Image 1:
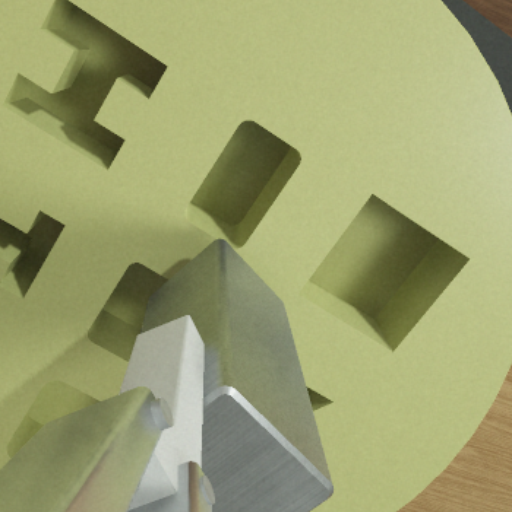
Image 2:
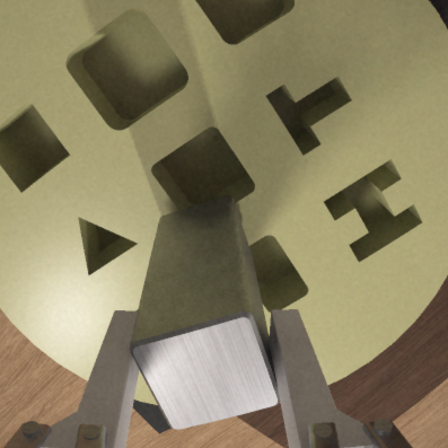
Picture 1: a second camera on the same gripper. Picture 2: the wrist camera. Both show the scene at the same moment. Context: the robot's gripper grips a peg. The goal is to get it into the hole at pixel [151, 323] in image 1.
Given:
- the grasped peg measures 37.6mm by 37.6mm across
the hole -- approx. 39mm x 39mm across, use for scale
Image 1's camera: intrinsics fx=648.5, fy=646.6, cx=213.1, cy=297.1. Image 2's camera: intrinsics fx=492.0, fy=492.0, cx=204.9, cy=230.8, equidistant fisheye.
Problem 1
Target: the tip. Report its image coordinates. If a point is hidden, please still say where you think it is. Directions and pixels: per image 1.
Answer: (216, 302)

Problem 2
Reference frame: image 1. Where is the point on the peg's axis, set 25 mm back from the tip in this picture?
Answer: (217, 330)

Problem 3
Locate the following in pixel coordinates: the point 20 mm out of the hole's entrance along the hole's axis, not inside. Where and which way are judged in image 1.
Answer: (146, 346)

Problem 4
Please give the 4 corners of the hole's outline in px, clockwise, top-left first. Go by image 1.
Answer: (133, 258), (220, 309), (168, 383), (83, 337)

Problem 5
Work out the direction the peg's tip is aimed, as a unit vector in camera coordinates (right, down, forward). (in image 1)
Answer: [0.00, -0.37, 0.93]

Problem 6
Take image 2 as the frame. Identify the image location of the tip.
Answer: (206, 238)

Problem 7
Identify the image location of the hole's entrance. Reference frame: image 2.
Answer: (203, 178)

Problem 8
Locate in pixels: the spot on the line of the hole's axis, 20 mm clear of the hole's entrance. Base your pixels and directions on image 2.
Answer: (203, 190)

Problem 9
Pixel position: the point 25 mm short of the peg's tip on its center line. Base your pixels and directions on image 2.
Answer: (206, 260)

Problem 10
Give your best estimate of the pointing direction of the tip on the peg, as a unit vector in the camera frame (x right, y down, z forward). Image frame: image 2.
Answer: [0.00, -0.37, 0.93]

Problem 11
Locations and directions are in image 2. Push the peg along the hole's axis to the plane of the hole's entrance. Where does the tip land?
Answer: (206, 232)

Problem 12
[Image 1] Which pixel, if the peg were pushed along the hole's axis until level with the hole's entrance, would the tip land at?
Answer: (216, 293)

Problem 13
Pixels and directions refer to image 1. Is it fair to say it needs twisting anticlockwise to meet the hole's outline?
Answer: Yes

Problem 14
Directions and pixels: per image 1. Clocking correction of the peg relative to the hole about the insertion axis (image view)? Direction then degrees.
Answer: CCW 15.3 deg

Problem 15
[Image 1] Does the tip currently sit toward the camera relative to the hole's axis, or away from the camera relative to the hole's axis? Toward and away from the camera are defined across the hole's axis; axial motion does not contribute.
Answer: toward

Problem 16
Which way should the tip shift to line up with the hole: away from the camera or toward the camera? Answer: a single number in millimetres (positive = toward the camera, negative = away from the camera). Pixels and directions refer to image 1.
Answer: -15

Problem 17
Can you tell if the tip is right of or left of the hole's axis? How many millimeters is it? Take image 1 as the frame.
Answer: 24 mm right

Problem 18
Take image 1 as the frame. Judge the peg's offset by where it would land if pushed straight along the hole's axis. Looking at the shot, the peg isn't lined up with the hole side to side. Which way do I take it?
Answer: Left

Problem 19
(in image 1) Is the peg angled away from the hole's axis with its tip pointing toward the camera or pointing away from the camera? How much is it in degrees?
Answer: 0.0°

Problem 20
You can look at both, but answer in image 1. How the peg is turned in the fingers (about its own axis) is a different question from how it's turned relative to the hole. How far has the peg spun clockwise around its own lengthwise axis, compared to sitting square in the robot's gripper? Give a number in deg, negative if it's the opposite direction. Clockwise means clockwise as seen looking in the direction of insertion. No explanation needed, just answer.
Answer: -18.4

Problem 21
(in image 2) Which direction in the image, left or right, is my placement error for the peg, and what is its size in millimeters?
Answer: Right, 1 mm

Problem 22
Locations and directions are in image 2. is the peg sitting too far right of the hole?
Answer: yes
